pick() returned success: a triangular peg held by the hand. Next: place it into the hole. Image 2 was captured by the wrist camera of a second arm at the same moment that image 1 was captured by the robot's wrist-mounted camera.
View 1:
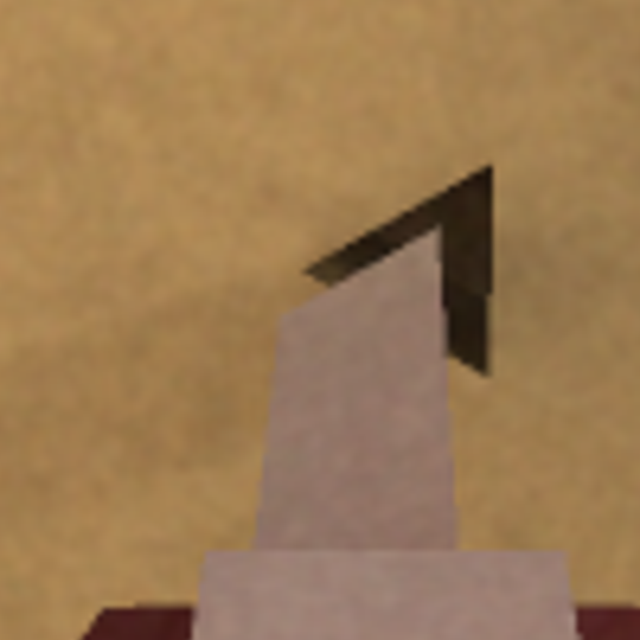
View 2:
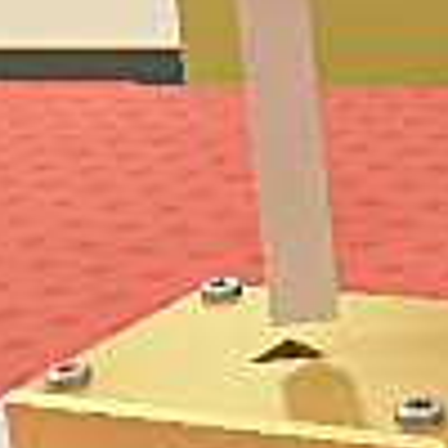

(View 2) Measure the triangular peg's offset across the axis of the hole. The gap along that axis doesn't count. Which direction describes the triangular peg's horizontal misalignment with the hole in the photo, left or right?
Right
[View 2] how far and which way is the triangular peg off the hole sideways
2 mm right
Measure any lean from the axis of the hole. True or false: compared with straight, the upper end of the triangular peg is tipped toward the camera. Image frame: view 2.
False
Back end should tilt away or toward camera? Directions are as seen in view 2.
toward
